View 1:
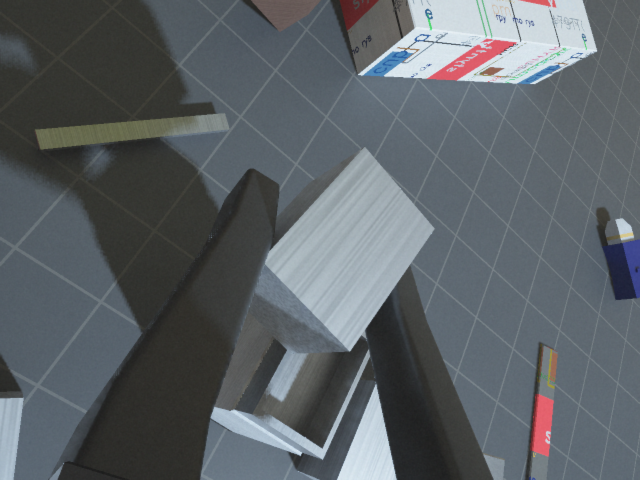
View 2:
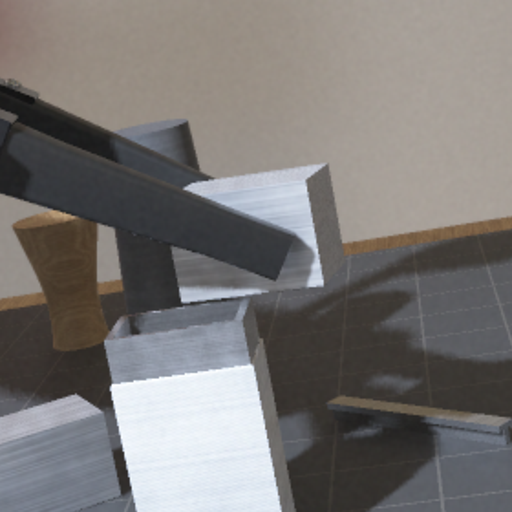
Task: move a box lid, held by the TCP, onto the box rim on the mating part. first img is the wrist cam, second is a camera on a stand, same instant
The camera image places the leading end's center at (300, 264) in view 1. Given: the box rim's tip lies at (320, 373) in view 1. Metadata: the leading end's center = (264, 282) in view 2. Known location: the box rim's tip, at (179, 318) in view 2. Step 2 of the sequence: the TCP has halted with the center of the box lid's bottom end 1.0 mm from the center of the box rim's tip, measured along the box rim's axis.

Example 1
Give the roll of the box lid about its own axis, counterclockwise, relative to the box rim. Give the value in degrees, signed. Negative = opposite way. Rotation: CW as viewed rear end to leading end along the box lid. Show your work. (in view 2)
Across its leading end, its midline runs from (196, 290) to (335, 274)
Matched to the box rim, that would run from (194, 293) to (336, 271)
So it's rolled about 10° clockwise
Answer: -10
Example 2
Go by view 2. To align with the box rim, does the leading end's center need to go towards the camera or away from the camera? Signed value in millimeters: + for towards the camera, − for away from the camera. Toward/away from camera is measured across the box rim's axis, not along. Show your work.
View 2: leading end at (264, 282), box rim at (179, 318)
View 1: leading end at (300, 264), box rim at (320, 373)
Let g be the gap along the axis, d the offset away from view 2's camera, and s the offset to the right in view 2
s ≈ 26.5 mm
In view 2 it looks 5.3 mm out along the axis: 0.97 g + 0.24 d - 0.01 s = 5.3
In view 1 it looks -7.9 mm out along the axis: 0.52 g - 0.82 d + 0.26 s = -7.9
Solving: g = 1.1 mm, d = 18.7 mm
Answer: +18.7
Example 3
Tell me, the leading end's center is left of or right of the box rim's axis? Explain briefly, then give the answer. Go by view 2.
Leading end at (264, 282), box rim at (179, 318)
Gap along the axis ≈ 1.0 mm
Pushed straight on, it lands at (265, 285)
Its miss has a component of 90.8 px right
Scale that way ≈ 3.42 px/mm
Offset = 90.8 / 3.42 = 26.5 mm
Answer: Right
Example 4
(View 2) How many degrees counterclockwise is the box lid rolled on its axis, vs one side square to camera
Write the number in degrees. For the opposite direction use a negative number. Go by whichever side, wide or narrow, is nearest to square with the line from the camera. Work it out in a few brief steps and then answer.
Across its leading end, its midline runs from (196, 290) to (335, 274)
Square to the camera, that would run from (193, 295) to (336, 269)
So it's rolled about 17° clockwise
Answer: -17
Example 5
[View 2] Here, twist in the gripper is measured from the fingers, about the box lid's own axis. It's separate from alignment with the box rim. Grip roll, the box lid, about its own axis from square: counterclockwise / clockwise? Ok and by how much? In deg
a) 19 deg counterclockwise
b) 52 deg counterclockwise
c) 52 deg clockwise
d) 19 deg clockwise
d
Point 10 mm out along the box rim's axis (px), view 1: (339, 374)
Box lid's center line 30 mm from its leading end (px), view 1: (355, 243)
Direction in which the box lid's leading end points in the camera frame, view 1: [-0.49, 0.21, 0.85]
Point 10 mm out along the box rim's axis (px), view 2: (172, 284)
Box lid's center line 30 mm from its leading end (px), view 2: (246, 184)
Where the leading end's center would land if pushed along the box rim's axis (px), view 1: (298, 264)
